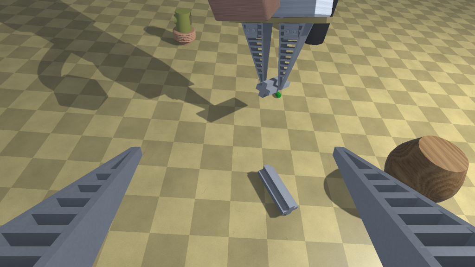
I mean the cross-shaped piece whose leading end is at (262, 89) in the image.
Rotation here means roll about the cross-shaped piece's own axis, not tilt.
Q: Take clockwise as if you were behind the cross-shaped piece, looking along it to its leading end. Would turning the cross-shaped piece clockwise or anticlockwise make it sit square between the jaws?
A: Clockwise

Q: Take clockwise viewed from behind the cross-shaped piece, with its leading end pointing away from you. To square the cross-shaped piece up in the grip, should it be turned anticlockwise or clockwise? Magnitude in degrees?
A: Clockwise, 18°

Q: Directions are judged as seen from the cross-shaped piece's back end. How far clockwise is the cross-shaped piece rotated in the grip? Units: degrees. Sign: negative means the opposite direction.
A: -18
